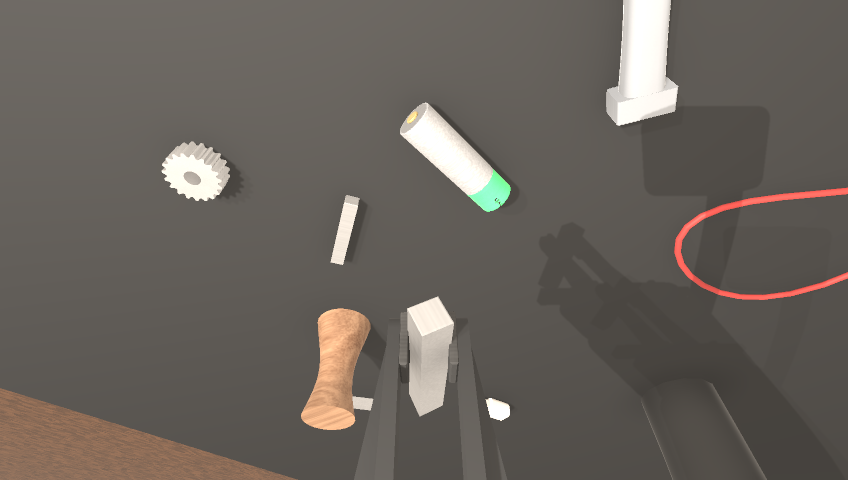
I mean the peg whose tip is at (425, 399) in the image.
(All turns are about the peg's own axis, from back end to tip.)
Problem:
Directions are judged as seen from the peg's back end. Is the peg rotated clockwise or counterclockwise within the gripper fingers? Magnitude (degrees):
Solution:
25° counterclockwise
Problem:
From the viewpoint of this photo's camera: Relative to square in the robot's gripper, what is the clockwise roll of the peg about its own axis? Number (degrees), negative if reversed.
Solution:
-25
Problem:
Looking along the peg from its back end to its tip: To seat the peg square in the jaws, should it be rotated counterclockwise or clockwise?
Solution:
Clockwise
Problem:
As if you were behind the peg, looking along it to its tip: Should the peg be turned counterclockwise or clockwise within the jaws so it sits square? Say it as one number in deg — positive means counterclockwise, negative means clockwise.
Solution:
-25
